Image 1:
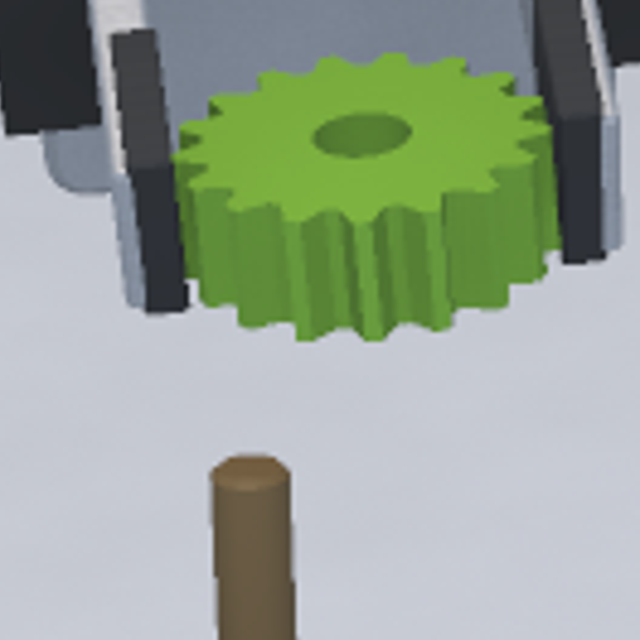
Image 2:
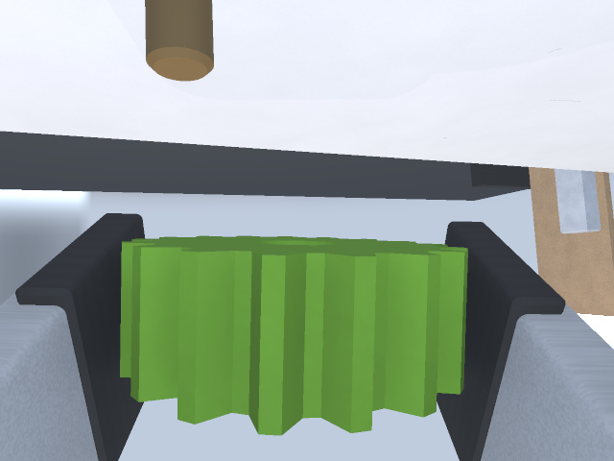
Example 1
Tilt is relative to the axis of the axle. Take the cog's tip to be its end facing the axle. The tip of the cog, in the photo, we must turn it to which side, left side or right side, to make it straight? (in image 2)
left
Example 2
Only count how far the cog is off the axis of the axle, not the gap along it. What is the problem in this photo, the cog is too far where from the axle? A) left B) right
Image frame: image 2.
B
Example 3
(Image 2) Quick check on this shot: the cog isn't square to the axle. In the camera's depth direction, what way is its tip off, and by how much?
Toward the camera, 7°
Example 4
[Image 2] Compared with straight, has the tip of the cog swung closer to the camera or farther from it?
closer
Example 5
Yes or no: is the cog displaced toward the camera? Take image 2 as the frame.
Yes
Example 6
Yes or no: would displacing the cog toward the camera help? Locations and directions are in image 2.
No
